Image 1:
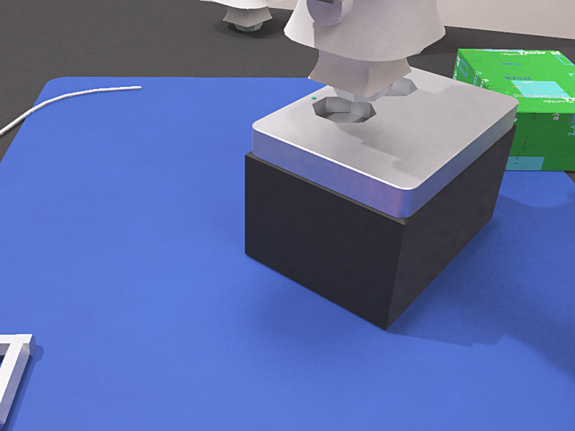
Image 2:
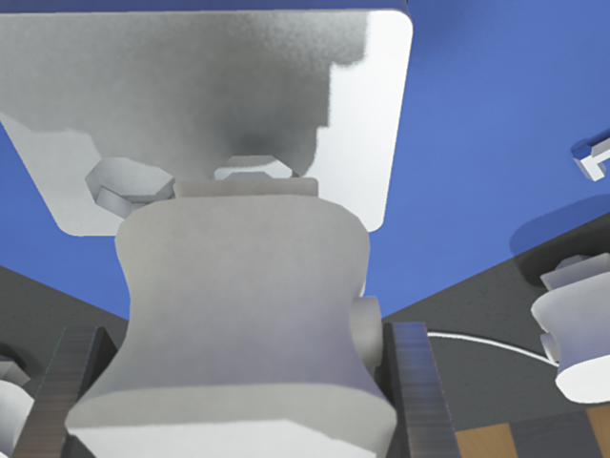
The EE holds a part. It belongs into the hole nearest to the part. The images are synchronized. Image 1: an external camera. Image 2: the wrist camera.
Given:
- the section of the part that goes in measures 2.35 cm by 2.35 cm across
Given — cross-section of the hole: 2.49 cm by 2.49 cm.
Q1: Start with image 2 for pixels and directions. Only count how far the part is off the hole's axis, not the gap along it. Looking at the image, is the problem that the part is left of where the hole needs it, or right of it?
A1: It's left of it.
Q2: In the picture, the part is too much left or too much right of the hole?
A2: Too much left
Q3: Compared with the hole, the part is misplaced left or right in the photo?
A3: Left
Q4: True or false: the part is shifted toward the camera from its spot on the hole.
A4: True
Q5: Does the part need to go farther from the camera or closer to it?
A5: Farther from the camera, by 6 mm.
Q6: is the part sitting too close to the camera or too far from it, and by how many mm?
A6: too close to the camera, 6 mm
